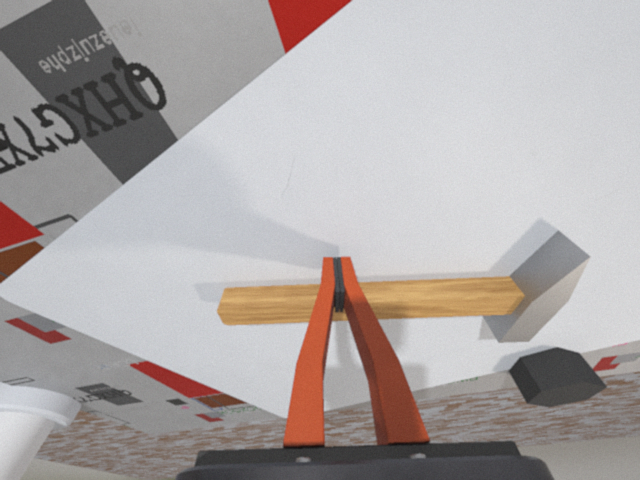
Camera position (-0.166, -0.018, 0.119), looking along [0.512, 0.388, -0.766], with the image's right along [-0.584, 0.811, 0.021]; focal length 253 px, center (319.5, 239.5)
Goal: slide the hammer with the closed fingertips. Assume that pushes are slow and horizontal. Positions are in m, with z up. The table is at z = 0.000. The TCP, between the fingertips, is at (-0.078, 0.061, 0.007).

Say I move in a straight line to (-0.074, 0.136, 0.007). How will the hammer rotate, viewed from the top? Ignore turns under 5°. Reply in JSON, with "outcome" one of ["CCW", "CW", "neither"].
{"outcome": "CCW"}

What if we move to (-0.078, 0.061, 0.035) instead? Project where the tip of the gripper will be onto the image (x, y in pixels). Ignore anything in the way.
(340, 305)

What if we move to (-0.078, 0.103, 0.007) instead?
(382, 291)

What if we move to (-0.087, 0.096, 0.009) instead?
(386, 283)
